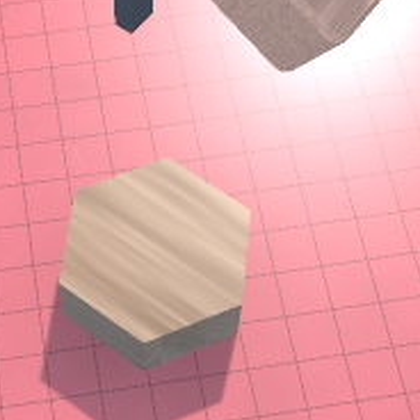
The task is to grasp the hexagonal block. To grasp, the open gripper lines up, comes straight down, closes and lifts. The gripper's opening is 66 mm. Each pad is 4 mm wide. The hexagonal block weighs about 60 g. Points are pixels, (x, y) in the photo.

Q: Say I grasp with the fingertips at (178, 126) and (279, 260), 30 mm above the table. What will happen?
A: The fingers miss it, and close on air.
